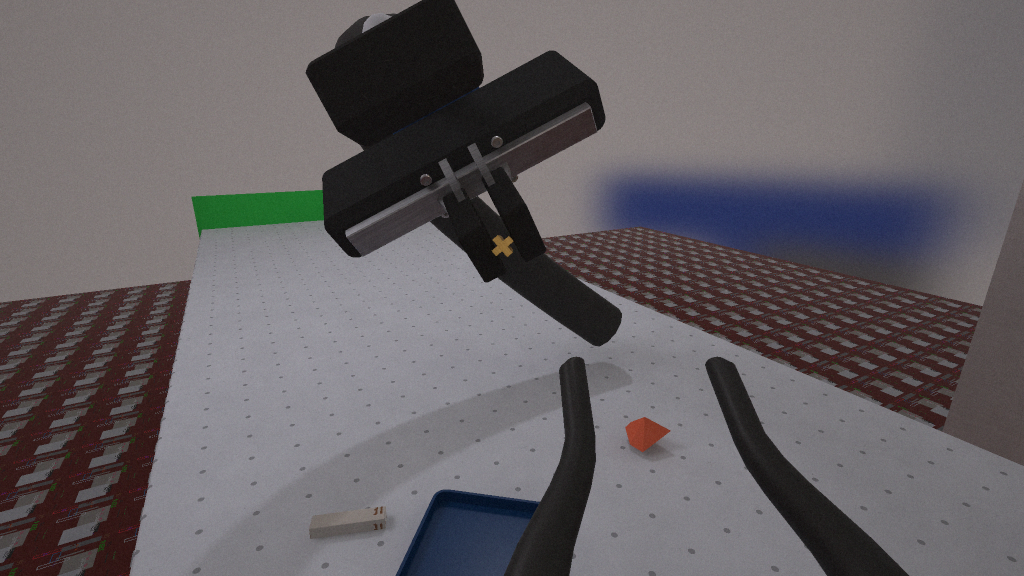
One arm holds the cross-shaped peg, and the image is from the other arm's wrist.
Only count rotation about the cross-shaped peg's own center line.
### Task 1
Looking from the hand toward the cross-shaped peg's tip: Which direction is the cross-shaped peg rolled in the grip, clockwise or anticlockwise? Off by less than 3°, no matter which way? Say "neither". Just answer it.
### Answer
Clockwise
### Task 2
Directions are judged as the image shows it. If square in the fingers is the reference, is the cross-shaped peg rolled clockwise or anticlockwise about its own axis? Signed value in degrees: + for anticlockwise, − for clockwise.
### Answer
13.0
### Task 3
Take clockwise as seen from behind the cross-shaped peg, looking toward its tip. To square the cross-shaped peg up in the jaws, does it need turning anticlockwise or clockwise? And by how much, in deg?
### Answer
Anticlockwise, 13.0°
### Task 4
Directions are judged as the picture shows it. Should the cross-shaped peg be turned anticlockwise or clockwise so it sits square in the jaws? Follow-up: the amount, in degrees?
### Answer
Clockwise, 13.0°
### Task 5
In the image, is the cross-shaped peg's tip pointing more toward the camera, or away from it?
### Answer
Toward
